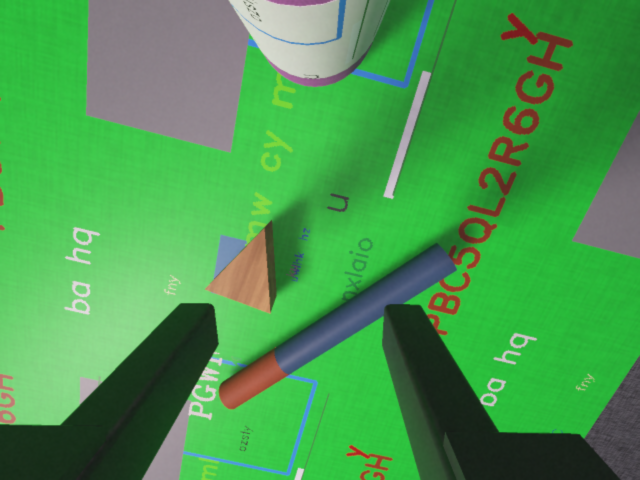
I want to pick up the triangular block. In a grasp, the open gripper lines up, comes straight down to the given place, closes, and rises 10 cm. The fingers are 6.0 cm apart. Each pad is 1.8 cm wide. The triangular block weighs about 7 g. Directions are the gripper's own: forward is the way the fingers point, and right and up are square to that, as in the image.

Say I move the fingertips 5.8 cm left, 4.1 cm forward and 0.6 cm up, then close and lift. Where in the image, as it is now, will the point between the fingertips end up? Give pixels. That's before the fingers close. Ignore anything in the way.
(190, 267)

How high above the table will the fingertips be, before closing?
0.8 cm

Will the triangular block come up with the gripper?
No

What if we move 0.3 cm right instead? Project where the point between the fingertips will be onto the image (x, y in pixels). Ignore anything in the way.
(309, 325)

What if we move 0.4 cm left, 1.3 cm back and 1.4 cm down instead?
(284, 382)

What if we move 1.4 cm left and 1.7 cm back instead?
(248, 355)

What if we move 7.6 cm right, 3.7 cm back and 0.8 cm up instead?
(615, 386)

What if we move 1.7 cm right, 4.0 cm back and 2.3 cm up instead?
(359, 334)

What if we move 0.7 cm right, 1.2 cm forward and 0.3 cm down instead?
(319, 314)
